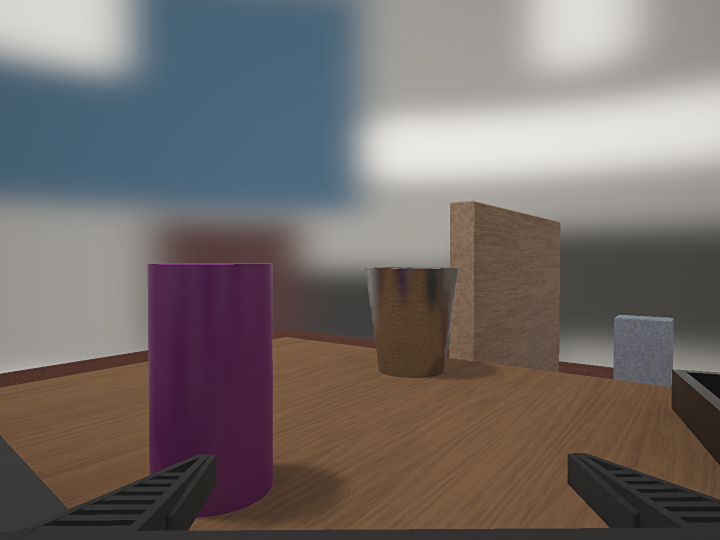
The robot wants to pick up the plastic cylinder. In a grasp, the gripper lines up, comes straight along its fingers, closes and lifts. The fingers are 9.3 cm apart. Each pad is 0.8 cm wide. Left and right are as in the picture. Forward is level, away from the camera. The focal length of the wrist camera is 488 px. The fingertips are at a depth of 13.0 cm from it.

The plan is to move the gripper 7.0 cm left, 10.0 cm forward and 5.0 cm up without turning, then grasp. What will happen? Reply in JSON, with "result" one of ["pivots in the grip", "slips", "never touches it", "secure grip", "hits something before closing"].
{"result": "secure grip"}

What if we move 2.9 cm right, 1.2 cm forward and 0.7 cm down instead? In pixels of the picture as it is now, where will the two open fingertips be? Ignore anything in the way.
(330, 474) and (651, 473)

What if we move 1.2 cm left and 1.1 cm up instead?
(170, 427) and (521, 426)
